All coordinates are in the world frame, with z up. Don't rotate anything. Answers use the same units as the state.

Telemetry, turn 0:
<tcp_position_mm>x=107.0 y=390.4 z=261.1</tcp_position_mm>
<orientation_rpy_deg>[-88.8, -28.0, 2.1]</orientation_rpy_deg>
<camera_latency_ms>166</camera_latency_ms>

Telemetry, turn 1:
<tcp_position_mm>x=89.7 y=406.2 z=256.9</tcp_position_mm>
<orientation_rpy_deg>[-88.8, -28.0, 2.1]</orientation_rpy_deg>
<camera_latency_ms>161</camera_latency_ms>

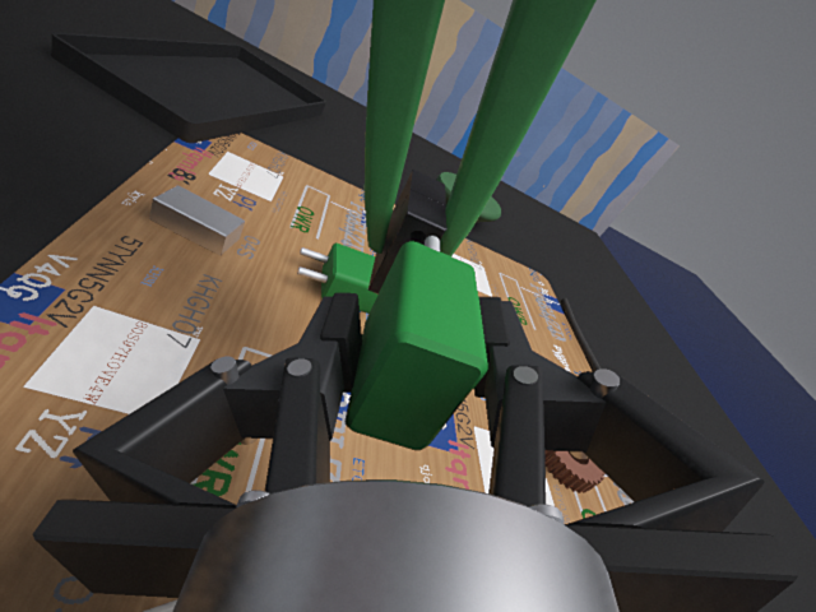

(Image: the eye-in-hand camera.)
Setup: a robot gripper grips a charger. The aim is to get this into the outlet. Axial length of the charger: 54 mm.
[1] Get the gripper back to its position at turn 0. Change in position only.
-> x=17.3 y=-15.8 z=4.2
